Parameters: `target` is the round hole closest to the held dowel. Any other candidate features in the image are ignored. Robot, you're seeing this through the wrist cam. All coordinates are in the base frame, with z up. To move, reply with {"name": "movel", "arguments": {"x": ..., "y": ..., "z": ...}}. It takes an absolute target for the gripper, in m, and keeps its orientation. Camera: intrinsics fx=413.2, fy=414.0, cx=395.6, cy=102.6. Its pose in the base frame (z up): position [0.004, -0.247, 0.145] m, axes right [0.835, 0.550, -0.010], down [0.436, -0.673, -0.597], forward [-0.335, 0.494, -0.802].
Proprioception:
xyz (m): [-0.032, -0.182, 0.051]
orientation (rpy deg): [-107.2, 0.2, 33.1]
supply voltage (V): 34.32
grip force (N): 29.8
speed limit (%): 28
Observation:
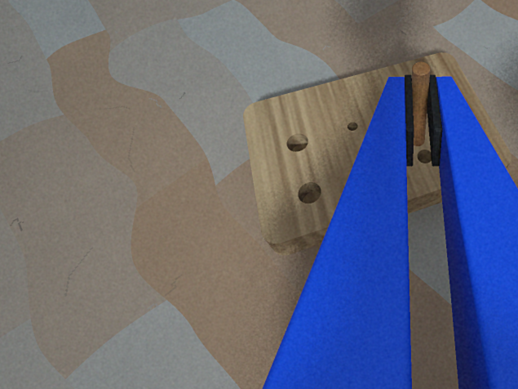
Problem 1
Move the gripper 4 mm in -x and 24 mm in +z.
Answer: {"name": "movel", "arguments": {"x": -0.036, "y": -0.182, "z": 0.075}}
